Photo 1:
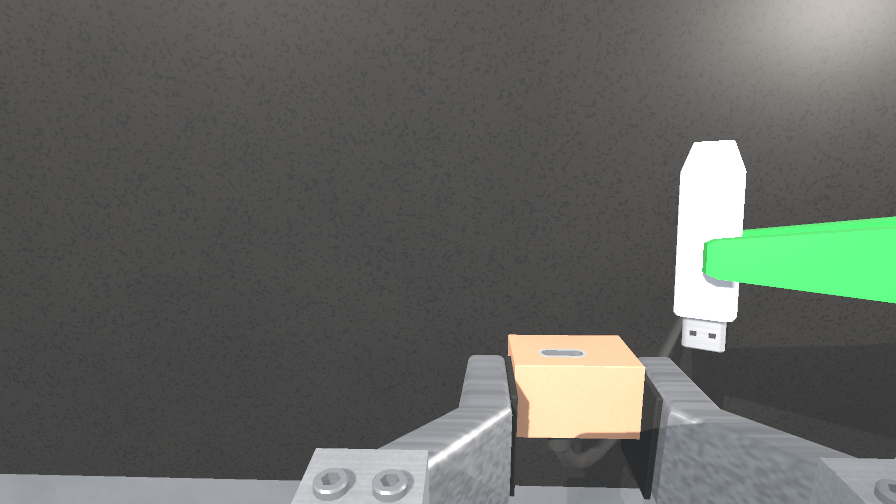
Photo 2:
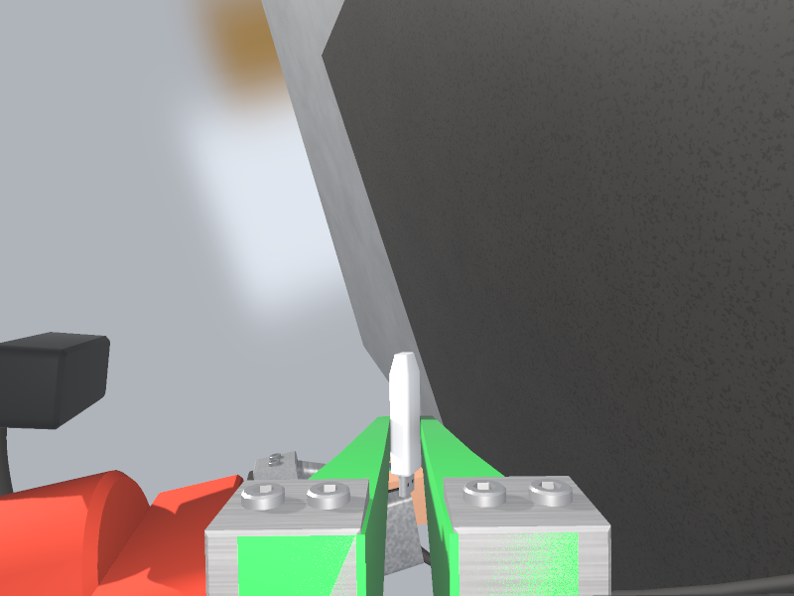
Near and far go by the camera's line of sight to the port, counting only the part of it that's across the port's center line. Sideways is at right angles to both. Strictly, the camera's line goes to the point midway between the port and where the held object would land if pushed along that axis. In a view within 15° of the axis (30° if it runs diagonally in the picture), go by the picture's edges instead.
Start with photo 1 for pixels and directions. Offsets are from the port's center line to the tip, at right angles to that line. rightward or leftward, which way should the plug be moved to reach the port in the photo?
leftward

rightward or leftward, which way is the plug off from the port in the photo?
rightward

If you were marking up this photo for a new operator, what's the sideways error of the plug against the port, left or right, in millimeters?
Right, 27.9 mm

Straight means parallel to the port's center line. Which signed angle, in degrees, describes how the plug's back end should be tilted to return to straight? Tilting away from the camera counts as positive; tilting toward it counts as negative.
-5°

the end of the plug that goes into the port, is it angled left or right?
right

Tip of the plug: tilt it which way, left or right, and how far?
2° to the left

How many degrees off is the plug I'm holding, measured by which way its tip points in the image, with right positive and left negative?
2°
